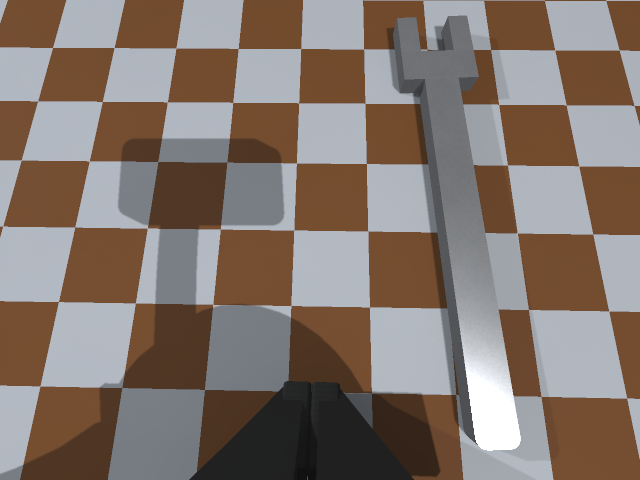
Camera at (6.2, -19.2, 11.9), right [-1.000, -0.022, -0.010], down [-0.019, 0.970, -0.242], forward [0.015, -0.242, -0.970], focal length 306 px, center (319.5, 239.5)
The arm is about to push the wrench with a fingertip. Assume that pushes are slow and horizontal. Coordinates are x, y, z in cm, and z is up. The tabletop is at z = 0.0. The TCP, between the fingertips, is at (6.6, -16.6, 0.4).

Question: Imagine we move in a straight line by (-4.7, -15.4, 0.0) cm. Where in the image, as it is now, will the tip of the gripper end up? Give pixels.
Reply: (423, 33)

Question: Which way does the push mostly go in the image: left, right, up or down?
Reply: up

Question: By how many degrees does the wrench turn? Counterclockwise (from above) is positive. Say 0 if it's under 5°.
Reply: -14
